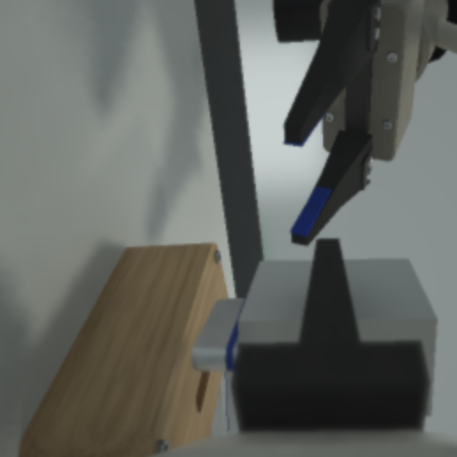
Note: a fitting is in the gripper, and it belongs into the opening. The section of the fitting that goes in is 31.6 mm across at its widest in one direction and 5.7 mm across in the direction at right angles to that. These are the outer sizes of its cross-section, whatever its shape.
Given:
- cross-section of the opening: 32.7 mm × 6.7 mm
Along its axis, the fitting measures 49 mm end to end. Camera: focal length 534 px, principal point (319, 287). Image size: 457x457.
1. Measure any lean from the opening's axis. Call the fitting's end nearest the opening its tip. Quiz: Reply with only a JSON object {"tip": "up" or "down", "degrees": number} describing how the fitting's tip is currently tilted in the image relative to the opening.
{"tip": "up", "degrees": 1.6}
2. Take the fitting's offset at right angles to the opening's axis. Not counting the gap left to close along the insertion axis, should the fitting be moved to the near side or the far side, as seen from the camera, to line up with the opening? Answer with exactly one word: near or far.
far
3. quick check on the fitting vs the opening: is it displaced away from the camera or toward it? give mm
toward the camera, 30 mm
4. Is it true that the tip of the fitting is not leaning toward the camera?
No
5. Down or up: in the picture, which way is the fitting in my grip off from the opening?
up
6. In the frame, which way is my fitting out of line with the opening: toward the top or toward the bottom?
top
